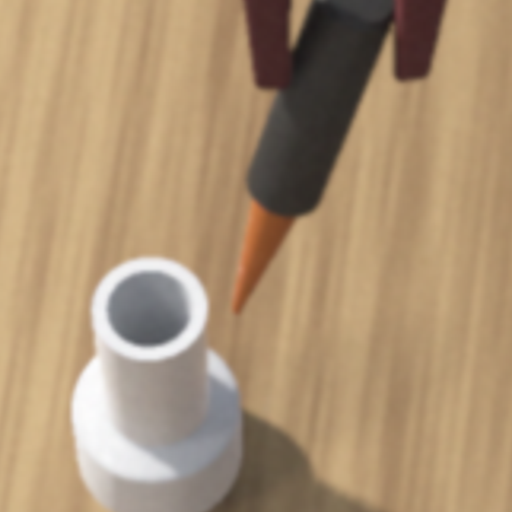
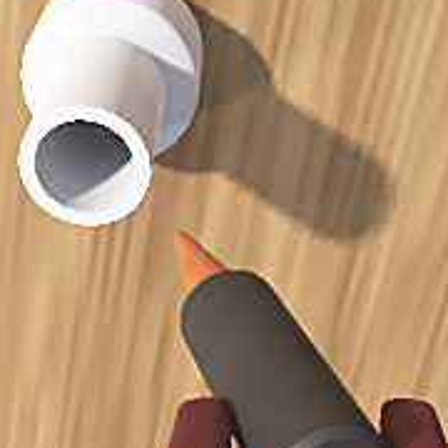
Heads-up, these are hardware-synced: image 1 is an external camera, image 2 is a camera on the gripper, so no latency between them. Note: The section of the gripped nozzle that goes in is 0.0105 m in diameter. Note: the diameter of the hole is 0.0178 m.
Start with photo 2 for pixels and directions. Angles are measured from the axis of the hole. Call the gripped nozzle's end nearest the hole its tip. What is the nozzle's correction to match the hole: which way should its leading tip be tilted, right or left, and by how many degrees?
Right, 13 degrees
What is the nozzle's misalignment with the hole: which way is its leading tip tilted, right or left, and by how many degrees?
Left, 13 degrees
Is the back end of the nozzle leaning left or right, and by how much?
Right, 13°
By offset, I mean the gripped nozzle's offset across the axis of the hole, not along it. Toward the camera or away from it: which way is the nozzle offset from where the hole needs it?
Away
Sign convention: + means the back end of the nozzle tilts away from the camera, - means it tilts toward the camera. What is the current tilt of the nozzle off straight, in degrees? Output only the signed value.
-12
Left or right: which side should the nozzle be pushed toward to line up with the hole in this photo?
left
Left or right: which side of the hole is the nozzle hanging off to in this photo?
right
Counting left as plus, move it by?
19 mm
